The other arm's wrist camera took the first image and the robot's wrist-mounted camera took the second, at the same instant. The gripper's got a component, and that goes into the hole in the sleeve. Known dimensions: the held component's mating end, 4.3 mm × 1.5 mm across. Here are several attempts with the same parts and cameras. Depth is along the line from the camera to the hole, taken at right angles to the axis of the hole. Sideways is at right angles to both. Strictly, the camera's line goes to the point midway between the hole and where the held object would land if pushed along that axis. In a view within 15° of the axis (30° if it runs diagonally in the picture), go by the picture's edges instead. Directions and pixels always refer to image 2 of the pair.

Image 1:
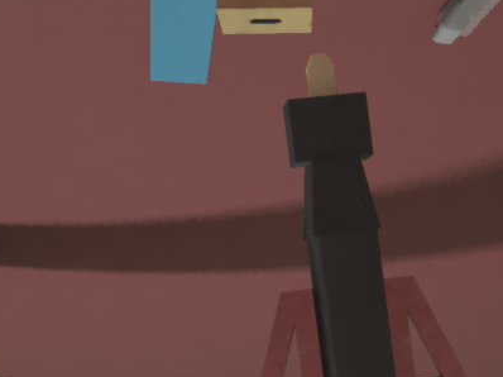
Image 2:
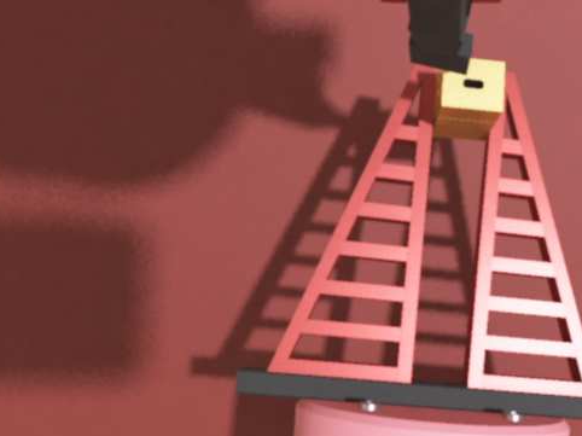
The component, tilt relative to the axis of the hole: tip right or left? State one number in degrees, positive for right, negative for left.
7
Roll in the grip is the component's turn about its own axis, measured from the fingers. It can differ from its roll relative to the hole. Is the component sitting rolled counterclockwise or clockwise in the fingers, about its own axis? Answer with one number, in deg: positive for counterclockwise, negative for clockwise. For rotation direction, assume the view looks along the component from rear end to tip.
-13

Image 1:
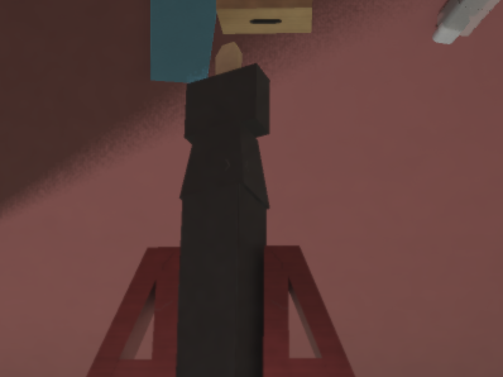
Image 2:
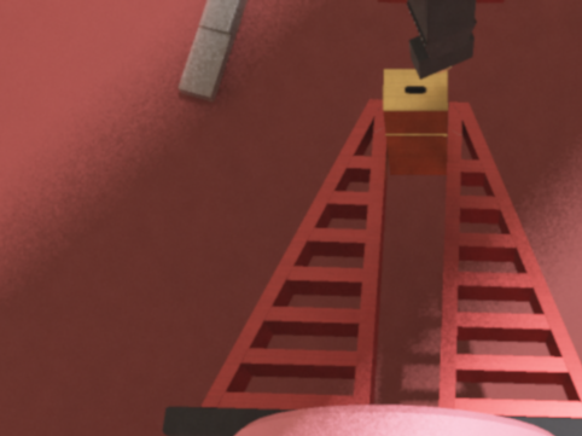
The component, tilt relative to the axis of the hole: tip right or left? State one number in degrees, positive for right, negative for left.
1
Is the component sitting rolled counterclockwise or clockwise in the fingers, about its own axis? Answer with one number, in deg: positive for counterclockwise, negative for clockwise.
23

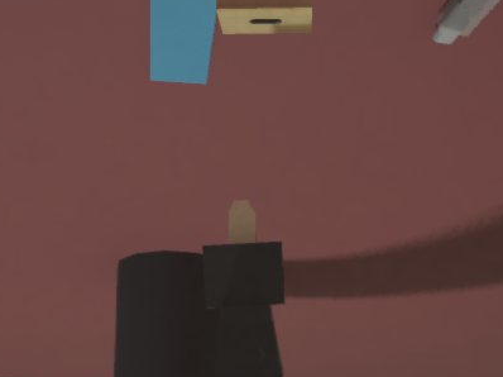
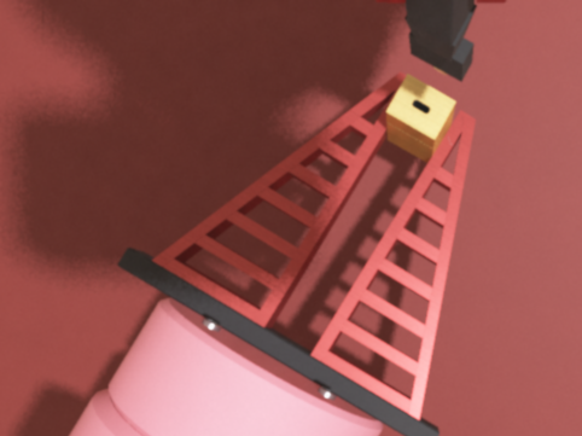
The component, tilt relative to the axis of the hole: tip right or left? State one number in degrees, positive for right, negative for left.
3

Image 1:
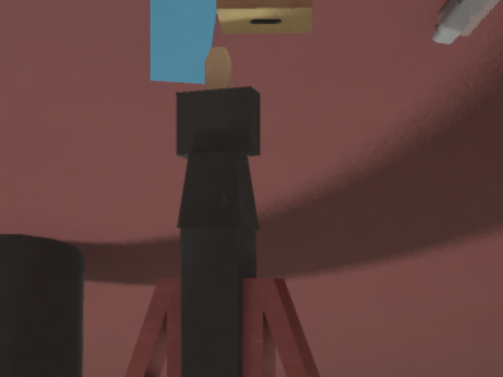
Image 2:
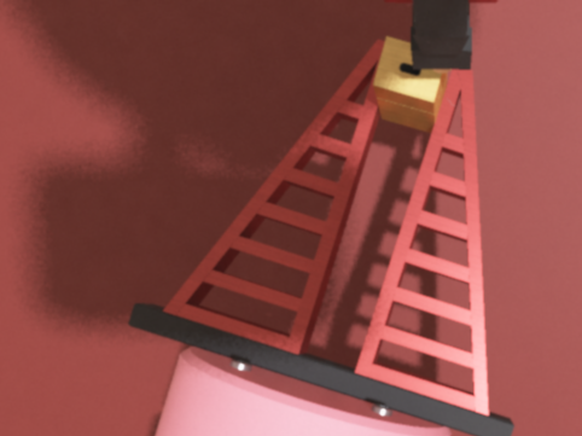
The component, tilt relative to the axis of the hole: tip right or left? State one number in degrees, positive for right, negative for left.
0
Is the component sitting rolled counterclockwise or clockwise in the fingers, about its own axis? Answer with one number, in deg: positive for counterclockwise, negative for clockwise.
0
